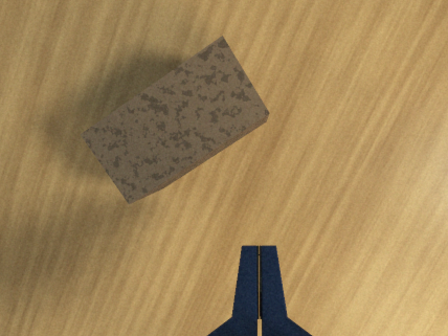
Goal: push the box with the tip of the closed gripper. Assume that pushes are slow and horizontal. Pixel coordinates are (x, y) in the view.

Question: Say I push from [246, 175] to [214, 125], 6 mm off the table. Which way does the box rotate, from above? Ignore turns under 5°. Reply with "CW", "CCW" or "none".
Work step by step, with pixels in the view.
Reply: In the view, it goes mostly up.
The center of mass is at [187, 127]. Projected to the push's height, it's at [195, 129].
The push's line passes right of the center of mass.
Pushing up, right of the center of mass, turns it counterclockwise.
Answer: CCW
